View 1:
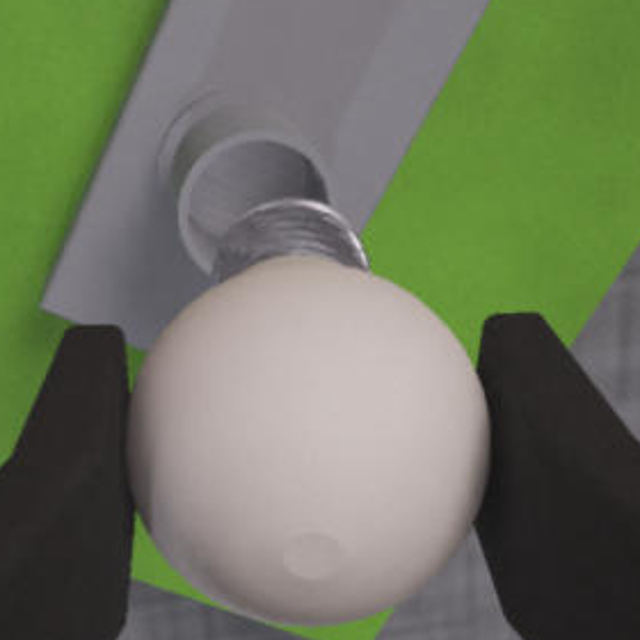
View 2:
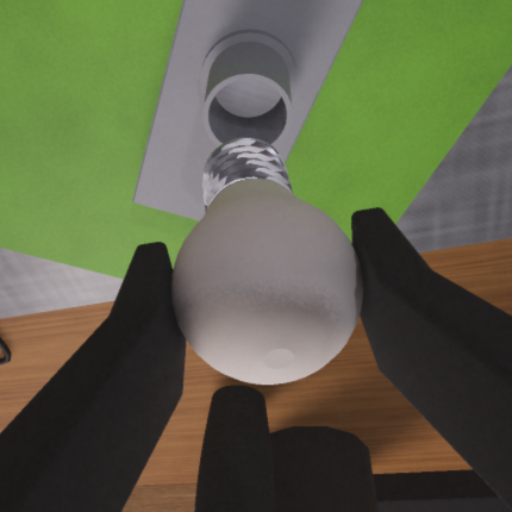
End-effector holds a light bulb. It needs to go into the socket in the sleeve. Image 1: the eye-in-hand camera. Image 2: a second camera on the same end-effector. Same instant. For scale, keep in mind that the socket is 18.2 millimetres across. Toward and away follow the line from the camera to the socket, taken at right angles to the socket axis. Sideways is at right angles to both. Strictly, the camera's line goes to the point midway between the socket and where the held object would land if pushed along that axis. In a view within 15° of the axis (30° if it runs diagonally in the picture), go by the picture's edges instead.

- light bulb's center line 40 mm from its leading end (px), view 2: (269, 310)
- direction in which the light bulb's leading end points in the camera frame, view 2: [-0.04, -0.64, 0.77]
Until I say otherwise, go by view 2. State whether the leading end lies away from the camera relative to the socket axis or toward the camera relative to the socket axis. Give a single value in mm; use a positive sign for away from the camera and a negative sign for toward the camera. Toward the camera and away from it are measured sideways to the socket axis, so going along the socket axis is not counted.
0
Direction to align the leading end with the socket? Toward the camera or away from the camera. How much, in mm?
0 mm
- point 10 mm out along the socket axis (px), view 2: (246, 139)
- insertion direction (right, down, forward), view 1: [-0.07, -0.45, 0.89]
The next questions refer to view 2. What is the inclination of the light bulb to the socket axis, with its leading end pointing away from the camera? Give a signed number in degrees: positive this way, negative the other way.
5
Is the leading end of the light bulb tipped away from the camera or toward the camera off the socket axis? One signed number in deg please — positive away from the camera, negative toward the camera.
5
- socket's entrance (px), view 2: (247, 117)
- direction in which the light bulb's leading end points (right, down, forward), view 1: [0.05, -0.51, 0.86]
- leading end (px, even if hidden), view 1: (289, 268)
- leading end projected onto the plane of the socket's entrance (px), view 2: (245, 118)
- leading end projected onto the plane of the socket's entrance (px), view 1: (261, 211)
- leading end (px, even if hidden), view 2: (243, 173)
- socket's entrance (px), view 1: (258, 212)
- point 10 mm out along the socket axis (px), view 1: (269, 235)
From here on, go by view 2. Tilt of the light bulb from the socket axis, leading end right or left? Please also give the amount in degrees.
left, 6°
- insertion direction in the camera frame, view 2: [0.07, -0.70, 0.71]
